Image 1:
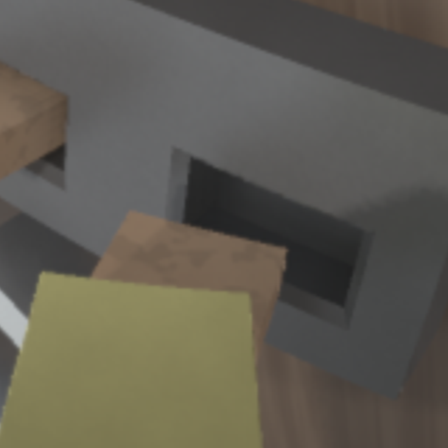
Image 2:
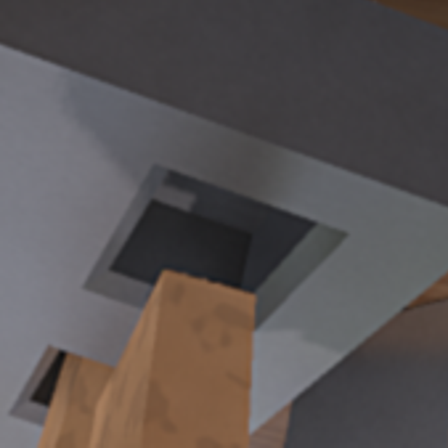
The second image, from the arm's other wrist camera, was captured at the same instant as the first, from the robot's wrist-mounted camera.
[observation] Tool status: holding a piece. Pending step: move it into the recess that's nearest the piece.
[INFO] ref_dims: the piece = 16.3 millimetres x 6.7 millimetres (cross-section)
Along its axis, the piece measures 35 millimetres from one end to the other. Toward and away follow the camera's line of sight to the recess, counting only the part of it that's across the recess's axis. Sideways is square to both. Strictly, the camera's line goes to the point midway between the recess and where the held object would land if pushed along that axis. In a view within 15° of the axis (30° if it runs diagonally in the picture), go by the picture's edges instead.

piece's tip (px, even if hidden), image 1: [206, 249]
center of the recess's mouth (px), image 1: [259, 240]
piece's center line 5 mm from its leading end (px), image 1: [192, 281]
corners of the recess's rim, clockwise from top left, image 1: [182, 161], [358, 237], [337, 315], [173, 239]
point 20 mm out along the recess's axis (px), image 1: [146, 346]
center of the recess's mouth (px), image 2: [203, 263]
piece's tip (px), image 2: [173, 345]
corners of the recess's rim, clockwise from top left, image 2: [169, 180], [322, 234], [231, 332], [102, 288]
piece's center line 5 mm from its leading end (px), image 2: [166, 410]
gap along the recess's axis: 4.9 mm
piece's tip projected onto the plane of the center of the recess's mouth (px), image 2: [190, 280]
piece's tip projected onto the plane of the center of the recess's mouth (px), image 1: [231, 227]
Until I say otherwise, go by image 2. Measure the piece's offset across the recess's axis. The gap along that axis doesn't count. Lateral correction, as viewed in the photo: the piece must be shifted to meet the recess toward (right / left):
Right
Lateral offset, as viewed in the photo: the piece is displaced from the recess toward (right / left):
Left
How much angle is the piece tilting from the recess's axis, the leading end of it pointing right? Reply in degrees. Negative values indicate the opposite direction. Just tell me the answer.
-7
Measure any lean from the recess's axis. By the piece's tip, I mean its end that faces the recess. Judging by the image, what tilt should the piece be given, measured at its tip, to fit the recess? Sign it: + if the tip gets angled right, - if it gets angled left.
7°
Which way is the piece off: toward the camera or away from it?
Away from the camera, 3.4 mm.
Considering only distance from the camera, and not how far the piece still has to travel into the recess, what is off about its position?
It is too far from the camera
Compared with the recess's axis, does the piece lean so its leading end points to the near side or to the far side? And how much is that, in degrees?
16° to the far side
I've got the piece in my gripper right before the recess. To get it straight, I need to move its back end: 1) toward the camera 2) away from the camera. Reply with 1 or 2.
2
